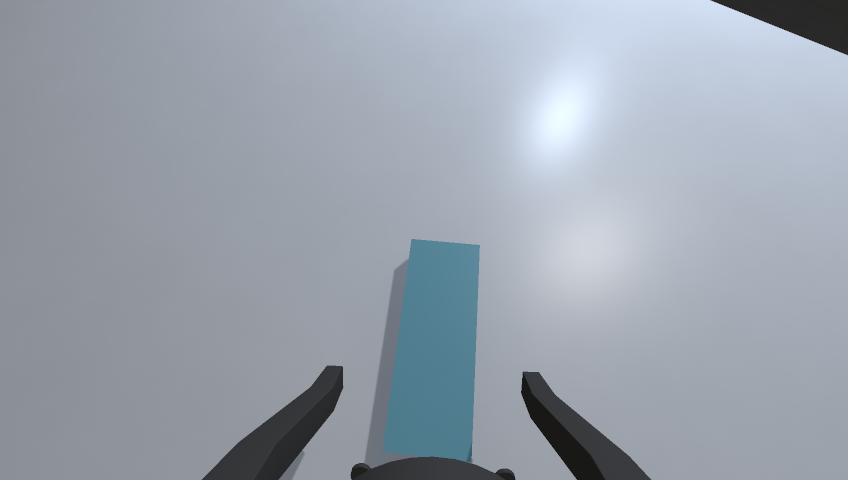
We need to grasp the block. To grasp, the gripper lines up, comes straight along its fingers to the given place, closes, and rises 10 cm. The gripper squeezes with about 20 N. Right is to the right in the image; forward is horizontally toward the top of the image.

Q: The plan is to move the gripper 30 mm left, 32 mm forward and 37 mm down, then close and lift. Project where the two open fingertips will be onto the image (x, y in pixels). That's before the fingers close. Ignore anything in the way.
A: [309, 329] and [448, 333]

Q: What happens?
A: A finger hits the block on the way in.

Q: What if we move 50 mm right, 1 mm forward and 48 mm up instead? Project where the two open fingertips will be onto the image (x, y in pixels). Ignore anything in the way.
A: [464, 351] and [704, 359]

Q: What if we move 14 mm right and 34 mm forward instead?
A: [377, 303] and [541, 307]

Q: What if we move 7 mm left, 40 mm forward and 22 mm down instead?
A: [345, 307] and [490, 311]

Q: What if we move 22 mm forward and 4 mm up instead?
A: [346, 326] and [518, 331]

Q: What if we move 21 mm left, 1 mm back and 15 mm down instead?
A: [306, 383] and [472, 389]

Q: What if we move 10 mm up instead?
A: [338, 373] and [527, 379]

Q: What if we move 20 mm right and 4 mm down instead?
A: [387, 378] and [562, 383]
